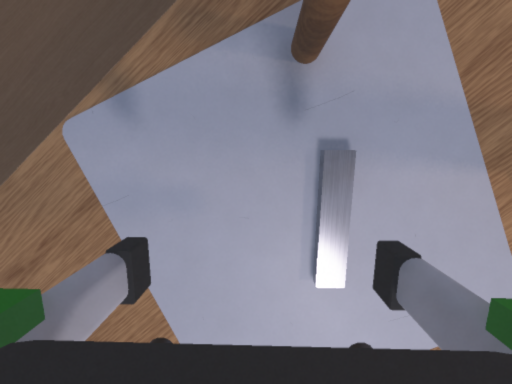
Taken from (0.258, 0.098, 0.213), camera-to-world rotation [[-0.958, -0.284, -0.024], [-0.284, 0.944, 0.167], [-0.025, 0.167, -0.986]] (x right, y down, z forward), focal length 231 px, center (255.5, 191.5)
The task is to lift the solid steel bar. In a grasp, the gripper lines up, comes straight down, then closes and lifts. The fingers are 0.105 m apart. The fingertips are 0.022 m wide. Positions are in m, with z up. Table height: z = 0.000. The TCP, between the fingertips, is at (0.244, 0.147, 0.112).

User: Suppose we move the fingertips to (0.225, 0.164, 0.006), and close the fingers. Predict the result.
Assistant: A finger hits the solid steel bar on the way in.

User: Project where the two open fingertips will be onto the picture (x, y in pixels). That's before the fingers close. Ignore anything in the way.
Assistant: (219, 230) and (331, 232)

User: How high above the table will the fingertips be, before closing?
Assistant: 0.006 m

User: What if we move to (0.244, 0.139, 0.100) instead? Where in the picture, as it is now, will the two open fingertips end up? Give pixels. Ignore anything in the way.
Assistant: (164, 237) and (368, 240)

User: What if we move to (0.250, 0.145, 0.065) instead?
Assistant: (175, 223) and (332, 225)

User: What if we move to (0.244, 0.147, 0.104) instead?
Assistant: (157, 254) and (366, 257)

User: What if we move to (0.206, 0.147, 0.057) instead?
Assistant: (237, 240) and (387, 242)
